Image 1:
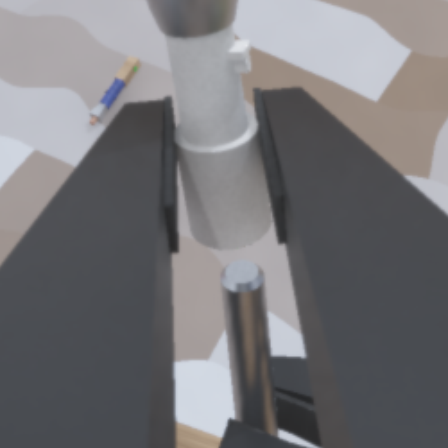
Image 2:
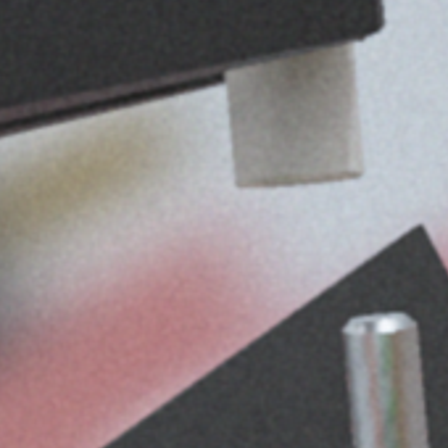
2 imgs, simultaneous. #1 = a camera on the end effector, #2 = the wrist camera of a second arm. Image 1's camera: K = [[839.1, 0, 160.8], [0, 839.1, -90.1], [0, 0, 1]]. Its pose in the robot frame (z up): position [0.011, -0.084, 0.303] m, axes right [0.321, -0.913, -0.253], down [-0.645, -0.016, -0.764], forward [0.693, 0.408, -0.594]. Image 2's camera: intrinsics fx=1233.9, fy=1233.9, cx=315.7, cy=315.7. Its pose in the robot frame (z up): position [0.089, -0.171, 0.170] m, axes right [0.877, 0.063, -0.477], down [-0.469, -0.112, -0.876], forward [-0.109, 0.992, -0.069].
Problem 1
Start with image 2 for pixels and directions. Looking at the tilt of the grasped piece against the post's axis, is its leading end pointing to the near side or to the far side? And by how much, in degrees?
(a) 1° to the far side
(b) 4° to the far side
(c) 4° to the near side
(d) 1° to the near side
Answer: c

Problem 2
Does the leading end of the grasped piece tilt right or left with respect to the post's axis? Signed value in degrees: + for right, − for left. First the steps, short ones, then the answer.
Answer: Leading end at (300, 182)
10 mm back along its center line: (291, 89)
If it were straight, that would be at (290, 88)
The difference has a component of 1.1 px right
At about 9.32 px/mm, that's 1.1 / 9.32 = 0.1 mm
Its rear end leans asin(0.1 / 10) = 1° that way, so its leading end points left
So: -1

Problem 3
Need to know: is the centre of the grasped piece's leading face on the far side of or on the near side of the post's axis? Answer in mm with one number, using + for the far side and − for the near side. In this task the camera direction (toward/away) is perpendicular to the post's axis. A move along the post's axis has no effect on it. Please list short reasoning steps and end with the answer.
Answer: Image 2: leading end at (300, 182), post at (378, 318)
Image 1: leading end at (231, 224), post at (241, 271)
Let g be the gap along the axis, d the offset away from image 2's camera, and s the offset to the right in image 2
s ≈ -7.0 mm
In image 2 it looks 15.4 mm out along the axis: 0.99 g + 0.11 d = 15.4
In image 1 it looks -1.0 mm across the axis (right is positive): -0.94 d + 0.33 s = -1.0
Solving: g = 15.7 mm, d = -1.4 mm
So: -1.4

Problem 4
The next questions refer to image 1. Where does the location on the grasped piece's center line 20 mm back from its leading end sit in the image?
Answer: (213, 119)

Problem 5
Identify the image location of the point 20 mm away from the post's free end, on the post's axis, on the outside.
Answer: (232, 177)

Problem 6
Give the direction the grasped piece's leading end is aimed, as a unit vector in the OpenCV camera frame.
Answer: [0.16, 0.96, 0.24]

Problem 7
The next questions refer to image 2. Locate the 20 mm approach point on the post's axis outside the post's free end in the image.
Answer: (360, 135)

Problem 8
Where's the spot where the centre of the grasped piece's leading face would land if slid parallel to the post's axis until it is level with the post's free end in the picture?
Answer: (314, 325)

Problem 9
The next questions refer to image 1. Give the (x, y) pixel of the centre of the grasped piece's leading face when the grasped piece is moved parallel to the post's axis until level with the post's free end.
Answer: (238, 299)

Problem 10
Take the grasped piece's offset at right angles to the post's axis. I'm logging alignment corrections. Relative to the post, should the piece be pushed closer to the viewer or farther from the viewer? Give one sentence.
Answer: It should be pushed farther from the viewer.

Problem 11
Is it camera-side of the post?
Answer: Yes.
